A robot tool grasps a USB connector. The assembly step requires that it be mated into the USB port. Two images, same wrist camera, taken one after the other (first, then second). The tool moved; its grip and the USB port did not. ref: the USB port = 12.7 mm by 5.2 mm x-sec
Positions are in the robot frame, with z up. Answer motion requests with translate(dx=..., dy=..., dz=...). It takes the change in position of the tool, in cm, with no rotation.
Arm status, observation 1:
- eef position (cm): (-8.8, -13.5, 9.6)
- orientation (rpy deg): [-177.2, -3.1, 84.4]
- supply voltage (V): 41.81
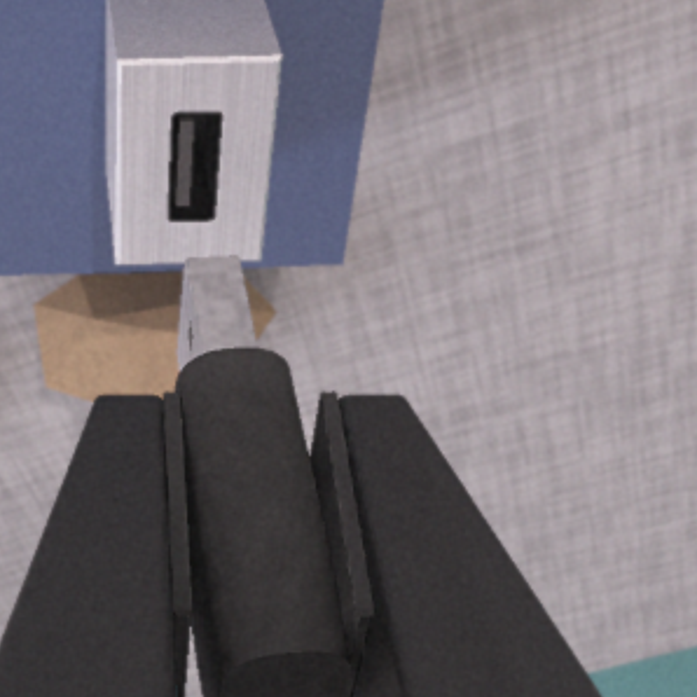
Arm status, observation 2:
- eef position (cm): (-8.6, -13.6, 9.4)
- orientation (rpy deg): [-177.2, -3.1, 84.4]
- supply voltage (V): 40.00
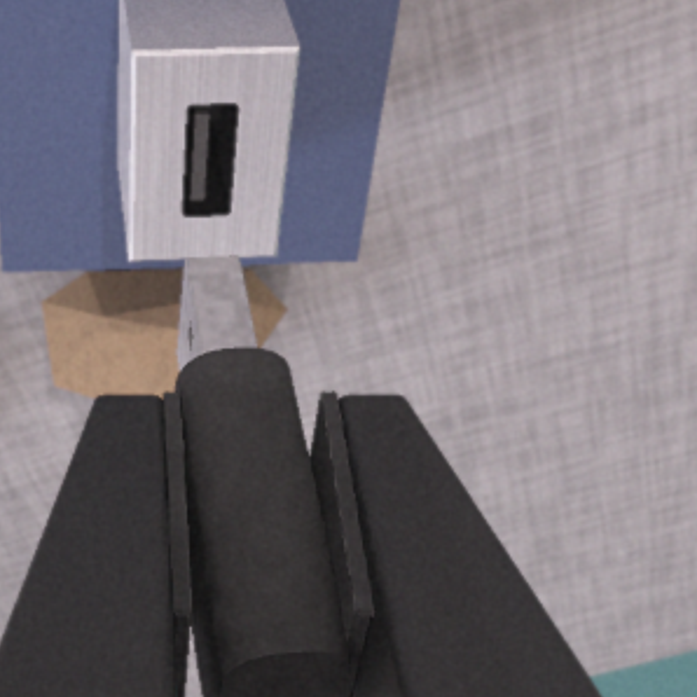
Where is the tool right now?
(-8.6, -13.6, 9.4)
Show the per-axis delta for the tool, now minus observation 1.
(0.2, -0.1, -0.2)
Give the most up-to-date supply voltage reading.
40.00 V
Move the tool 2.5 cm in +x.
translate(dx=2.5, dy=0.0, dz=0.0)
